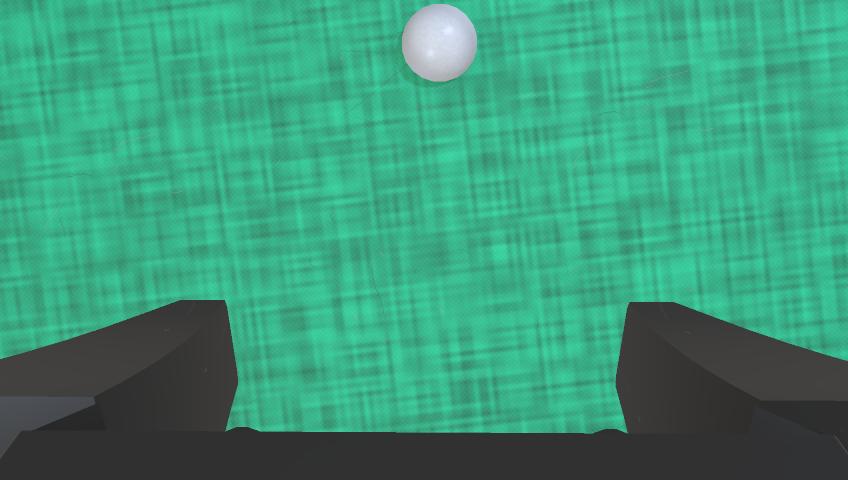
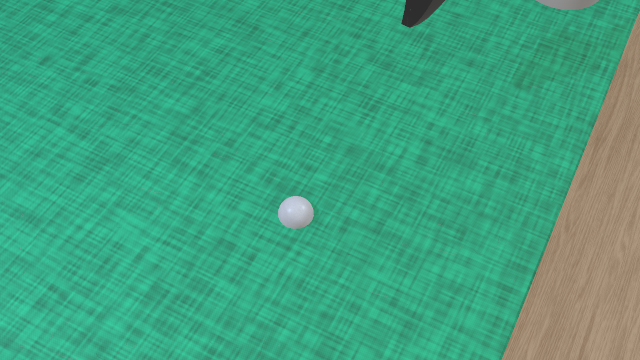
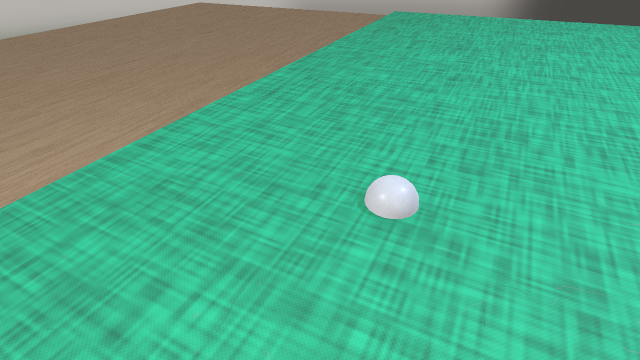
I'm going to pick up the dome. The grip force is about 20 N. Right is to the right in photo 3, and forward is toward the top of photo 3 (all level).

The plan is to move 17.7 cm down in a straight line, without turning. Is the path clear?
No
